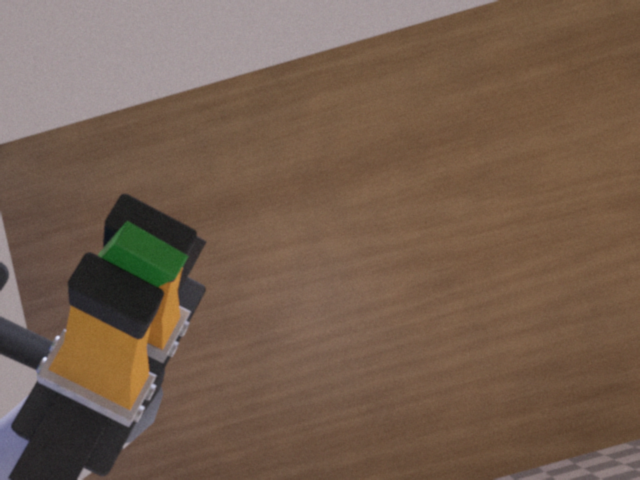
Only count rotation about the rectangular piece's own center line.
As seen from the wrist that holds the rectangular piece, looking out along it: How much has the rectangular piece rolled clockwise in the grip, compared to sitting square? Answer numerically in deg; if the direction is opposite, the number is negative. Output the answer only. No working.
+0.4
